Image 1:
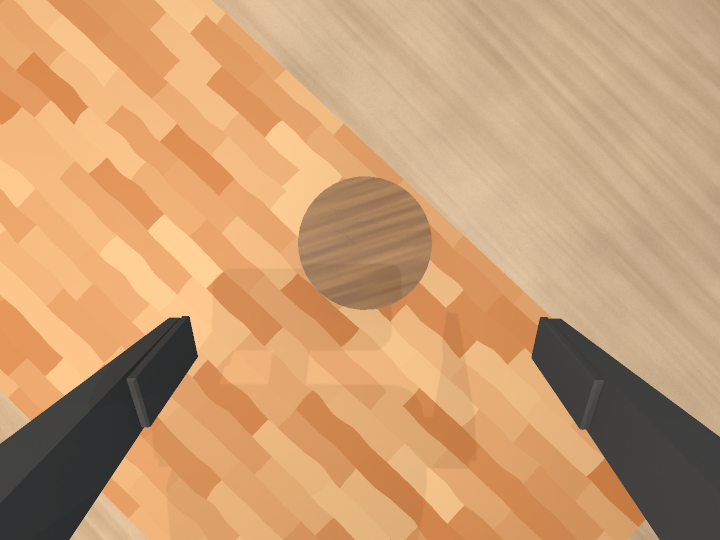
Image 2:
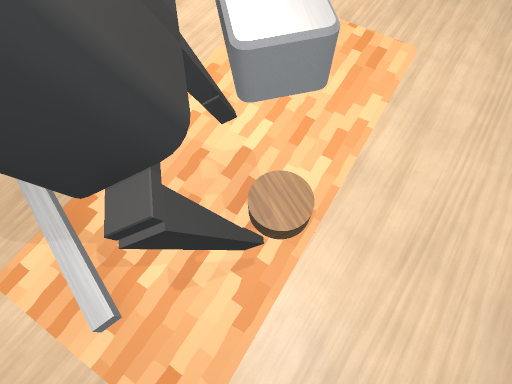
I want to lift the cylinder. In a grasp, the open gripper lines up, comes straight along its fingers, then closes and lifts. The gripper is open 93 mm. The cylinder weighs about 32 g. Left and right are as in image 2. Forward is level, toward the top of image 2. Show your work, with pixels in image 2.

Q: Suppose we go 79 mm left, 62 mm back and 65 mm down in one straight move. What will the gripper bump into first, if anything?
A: Path of the gripper's tip: [240, 174] to [142, 286]
Height above the table: 74 mm to 9 mm
Nothing is in the way.
Answer: Nothing
